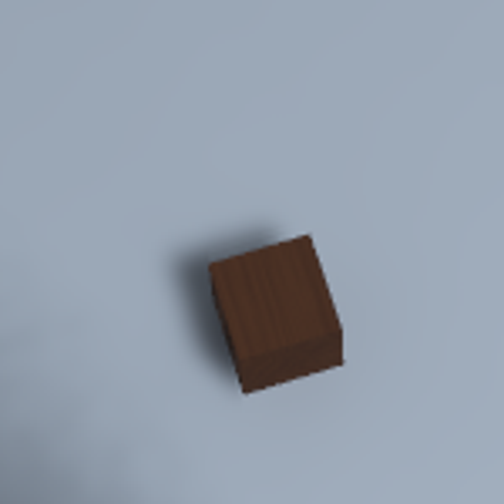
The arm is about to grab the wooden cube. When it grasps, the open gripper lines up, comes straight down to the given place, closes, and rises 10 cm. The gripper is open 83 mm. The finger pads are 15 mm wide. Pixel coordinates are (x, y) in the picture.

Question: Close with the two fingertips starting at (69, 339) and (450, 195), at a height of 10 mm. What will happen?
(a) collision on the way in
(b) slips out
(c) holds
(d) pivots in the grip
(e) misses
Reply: c
